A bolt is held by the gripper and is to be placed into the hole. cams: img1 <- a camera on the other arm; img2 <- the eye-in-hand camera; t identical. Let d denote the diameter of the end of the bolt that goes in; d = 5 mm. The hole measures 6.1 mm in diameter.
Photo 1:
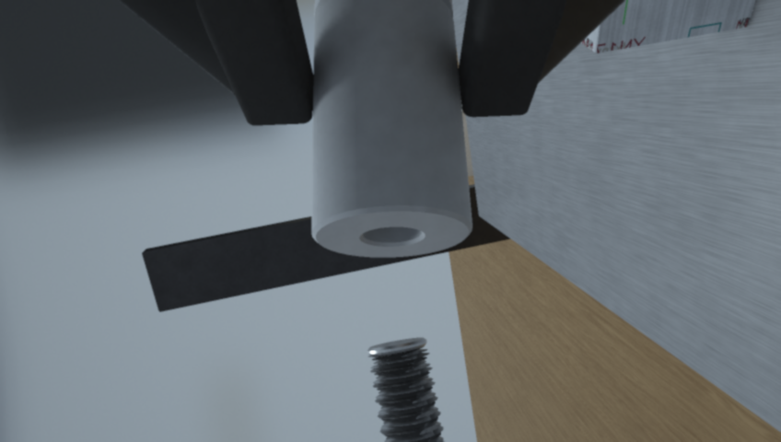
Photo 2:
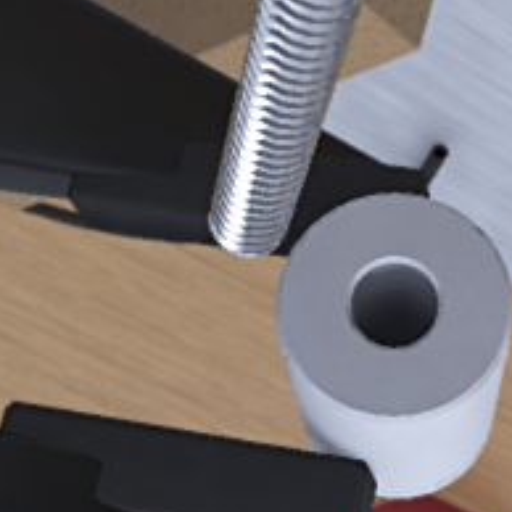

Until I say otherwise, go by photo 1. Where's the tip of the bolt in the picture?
[396, 342]
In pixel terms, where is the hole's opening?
[392, 237]
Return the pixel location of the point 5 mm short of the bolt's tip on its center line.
[407, 406]
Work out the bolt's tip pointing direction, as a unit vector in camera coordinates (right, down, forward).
[-0.17, -0.97, 0.15]
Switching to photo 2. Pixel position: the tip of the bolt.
[247, 222]
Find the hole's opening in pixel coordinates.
[394, 303]
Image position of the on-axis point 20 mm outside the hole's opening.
[390, 200]
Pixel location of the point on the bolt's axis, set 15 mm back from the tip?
[281, 105]
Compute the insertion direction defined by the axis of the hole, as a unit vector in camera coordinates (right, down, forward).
[0.01, 0.40, 0.92]
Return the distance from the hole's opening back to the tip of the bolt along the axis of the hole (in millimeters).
11.6
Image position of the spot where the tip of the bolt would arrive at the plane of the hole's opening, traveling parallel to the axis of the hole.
[264, 279]
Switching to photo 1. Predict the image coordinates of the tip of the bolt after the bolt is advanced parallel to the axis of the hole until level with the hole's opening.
[391, 206]
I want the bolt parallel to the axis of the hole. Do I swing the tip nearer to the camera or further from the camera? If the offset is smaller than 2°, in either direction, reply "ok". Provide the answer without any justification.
Further
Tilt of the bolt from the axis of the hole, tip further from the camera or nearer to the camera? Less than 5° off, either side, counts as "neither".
Nearer
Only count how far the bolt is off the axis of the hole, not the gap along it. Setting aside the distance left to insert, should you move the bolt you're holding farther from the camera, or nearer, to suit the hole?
Farther
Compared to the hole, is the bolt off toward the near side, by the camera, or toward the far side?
Toward the near side, 9.1 mm.
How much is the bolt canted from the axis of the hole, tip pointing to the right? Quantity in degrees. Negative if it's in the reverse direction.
-8
